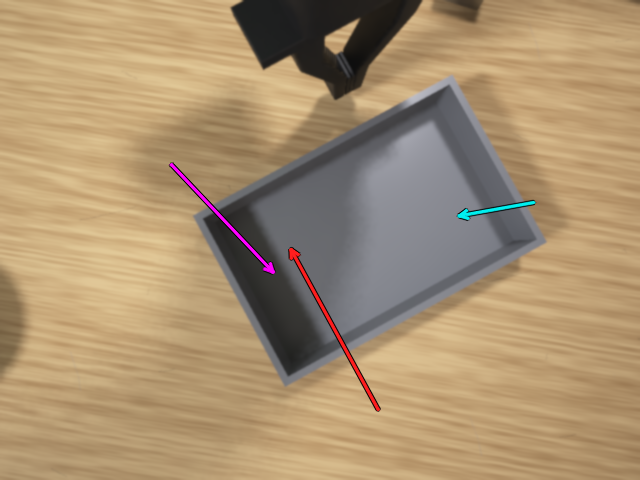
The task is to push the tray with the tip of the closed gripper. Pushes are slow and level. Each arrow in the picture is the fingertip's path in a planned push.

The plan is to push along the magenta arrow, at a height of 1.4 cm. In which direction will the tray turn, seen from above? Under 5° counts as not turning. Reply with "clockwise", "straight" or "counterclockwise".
counterclockwise

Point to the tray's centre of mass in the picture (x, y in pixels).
[365, 230]
